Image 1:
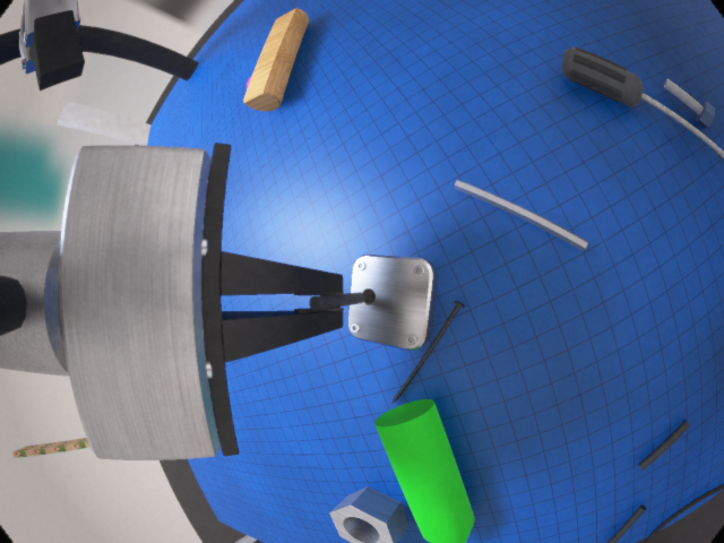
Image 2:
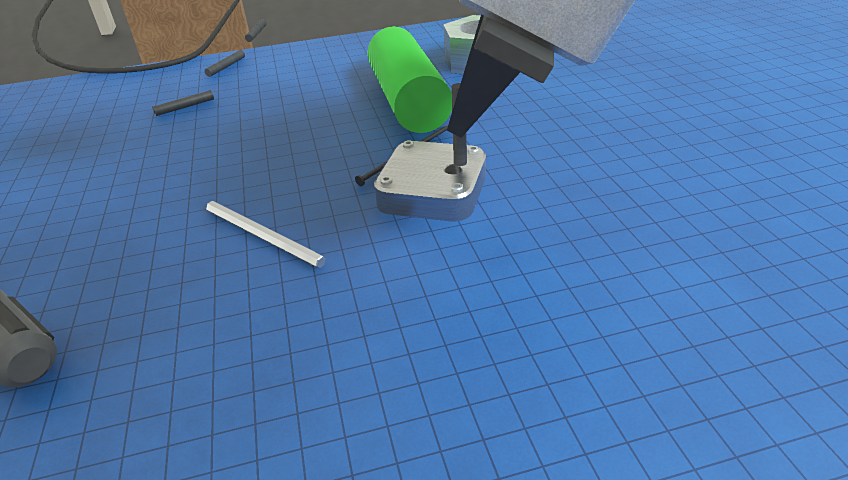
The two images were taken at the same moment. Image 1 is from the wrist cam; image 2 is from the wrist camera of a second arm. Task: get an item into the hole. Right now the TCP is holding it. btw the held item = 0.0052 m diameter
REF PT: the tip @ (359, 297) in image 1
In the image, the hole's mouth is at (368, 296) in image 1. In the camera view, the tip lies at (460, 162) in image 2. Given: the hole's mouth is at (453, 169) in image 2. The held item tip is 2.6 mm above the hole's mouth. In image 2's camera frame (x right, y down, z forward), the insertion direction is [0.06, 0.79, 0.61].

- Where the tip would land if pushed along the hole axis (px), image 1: (362, 297)
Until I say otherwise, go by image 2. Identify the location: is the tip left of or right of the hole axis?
Right
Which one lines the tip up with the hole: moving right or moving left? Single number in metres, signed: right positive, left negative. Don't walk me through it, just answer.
-0.0028
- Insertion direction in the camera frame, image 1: [0.50, 0.04, 0.87]
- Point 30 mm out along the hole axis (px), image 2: (450, 96)
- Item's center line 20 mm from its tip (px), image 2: (459, 114)
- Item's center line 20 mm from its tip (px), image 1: (333, 301)
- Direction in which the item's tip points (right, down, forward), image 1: [0.50, 0.02, 0.86]
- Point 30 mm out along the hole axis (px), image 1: (327, 300)
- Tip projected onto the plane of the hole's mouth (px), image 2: (460, 168)
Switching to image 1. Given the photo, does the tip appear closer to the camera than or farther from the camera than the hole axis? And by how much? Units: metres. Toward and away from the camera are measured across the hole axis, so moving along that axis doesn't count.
0.0028 m farther
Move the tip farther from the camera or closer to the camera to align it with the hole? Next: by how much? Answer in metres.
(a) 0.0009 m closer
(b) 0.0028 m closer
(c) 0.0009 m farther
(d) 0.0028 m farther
b
